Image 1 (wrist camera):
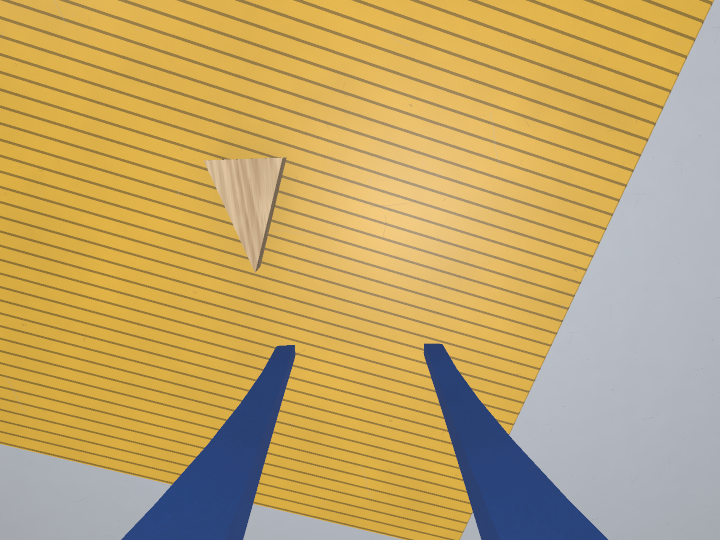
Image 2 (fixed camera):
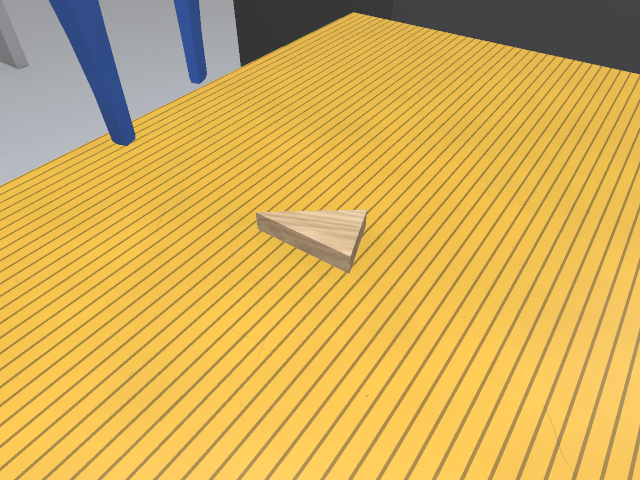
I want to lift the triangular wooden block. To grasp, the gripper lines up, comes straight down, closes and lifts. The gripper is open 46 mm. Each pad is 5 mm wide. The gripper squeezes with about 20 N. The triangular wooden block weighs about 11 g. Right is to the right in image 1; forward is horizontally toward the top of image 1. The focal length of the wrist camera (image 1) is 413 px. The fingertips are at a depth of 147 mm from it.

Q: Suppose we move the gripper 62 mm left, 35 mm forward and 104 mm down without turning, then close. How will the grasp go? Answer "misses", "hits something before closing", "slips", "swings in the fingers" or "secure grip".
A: secure grip

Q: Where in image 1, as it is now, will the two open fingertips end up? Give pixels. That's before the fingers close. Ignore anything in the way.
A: (211, 212) and (291, 211)

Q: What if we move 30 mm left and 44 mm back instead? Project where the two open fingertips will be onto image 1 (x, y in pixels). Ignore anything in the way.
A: (223, 455) and (342, 453)

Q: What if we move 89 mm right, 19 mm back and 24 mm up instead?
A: (569, 439) and (714, 437)

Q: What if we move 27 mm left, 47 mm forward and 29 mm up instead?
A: (164, 236) and (343, 234)

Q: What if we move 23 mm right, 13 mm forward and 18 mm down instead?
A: (359, 298) and (477, 297)

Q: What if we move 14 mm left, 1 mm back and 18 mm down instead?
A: (267, 332) and (382, 330)

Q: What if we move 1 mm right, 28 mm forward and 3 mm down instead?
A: (296, 272) and (429, 271)

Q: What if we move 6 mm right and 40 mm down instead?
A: (322, 309) and (424, 307)

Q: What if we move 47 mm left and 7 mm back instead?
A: (164, 368) and (292, 367)
